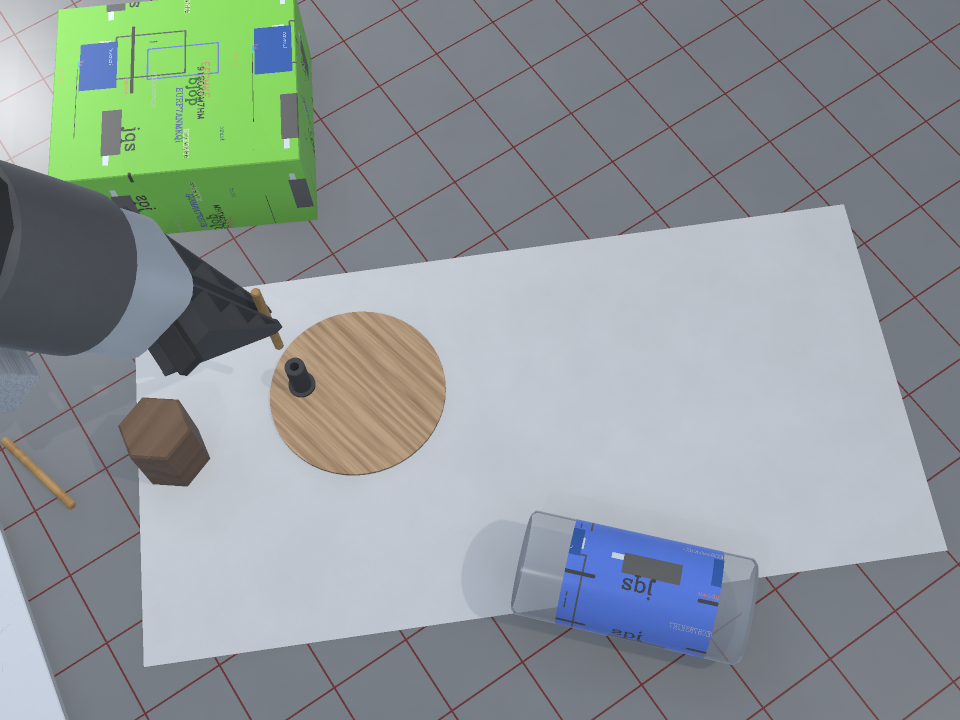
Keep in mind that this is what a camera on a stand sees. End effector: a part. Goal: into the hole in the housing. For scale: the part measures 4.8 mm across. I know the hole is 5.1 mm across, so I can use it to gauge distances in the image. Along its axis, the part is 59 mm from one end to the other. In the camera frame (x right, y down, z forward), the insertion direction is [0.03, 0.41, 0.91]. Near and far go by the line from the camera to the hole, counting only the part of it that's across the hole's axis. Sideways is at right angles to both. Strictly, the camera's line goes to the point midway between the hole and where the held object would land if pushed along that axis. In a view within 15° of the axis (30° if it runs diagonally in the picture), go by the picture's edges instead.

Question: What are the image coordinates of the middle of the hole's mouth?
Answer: [294, 366]
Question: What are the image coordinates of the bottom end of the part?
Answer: [279, 346]
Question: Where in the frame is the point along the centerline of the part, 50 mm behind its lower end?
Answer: [258, 300]
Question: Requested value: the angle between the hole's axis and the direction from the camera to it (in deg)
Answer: 26 deg
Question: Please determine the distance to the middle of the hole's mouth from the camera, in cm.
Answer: 67.9 cm
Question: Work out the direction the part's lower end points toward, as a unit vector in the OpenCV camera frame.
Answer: [0.05, 0.43, 0.90]
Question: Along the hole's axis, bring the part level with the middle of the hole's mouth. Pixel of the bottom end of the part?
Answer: [289, 369]
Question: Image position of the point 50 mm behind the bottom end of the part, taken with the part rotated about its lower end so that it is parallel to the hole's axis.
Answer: [260, 302]
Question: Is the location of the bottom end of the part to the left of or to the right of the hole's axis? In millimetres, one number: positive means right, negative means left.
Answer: -3.0
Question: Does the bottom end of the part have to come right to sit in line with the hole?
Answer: yes
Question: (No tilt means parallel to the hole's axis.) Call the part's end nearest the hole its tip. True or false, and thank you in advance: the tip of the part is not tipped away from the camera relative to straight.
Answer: True
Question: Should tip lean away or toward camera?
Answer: away
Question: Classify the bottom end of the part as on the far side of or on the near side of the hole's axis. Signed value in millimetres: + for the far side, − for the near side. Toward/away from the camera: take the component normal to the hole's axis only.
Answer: -0.7
